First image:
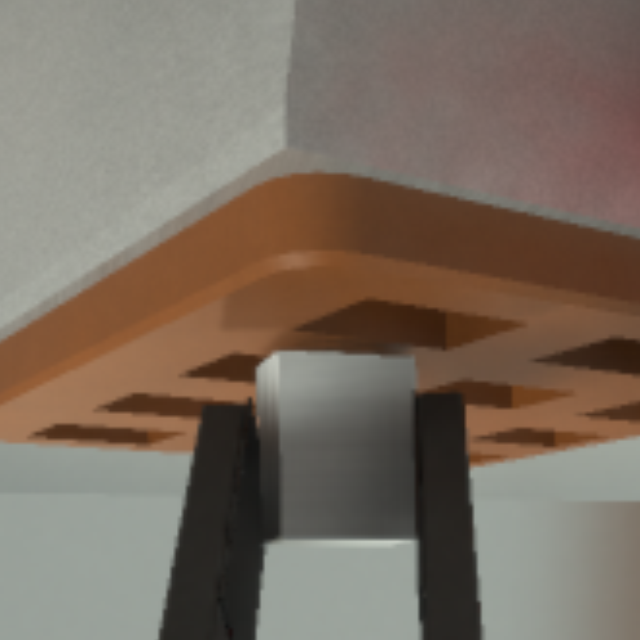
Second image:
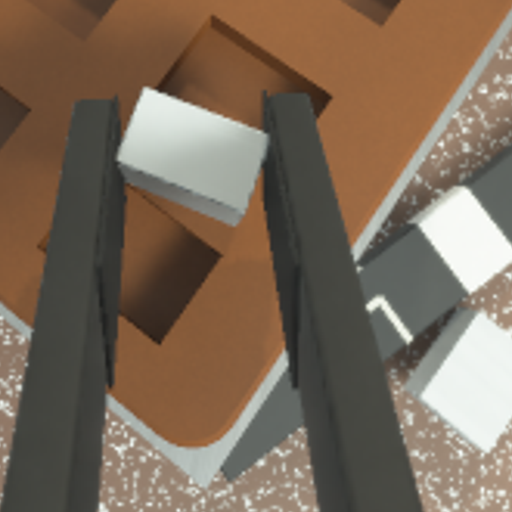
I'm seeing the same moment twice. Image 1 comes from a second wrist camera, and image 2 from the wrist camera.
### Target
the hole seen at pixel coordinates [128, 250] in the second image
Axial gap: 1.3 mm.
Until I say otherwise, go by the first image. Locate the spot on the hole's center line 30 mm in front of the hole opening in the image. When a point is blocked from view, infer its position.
[418, 562]
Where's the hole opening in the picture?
[410, 326]
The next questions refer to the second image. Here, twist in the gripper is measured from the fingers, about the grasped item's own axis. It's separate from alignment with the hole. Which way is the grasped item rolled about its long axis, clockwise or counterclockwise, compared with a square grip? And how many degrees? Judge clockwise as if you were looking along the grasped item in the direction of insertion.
23° clockwise
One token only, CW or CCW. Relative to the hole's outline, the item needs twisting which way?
CW
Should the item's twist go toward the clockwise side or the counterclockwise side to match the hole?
clockwise
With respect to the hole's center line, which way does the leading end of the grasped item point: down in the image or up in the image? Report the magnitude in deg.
0°
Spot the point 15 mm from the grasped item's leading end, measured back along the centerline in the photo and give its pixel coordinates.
[192, 158]
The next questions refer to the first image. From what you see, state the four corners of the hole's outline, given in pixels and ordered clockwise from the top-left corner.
[290, 329], [367, 298], [531, 323], [446, 350]
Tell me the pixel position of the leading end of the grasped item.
[334, 360]
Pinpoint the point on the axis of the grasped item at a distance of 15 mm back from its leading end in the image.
[337, 468]
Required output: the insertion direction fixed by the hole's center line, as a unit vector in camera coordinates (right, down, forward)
[-0.03, -0.99, 0.12]
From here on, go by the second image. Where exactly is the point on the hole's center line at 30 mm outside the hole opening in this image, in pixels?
[114, 241]
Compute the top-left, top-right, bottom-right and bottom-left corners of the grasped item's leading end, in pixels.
[150, 118], [258, 160], [234, 226], [125, 182]
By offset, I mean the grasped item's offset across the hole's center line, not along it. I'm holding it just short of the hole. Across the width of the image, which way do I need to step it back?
To the left.
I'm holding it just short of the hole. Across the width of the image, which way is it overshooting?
To the right.
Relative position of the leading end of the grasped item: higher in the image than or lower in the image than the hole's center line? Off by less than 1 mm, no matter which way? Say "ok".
Higher
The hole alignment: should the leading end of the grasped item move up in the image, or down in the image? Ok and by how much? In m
0.0126 m down
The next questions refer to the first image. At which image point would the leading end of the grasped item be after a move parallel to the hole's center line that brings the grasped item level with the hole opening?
[334, 351]
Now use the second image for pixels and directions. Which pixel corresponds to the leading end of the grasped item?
[191, 171]
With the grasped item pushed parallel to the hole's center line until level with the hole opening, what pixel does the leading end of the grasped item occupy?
[191, 172]
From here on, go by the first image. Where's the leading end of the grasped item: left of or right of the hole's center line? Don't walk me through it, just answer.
Left
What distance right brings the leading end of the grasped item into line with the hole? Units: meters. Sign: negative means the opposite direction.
0.0101
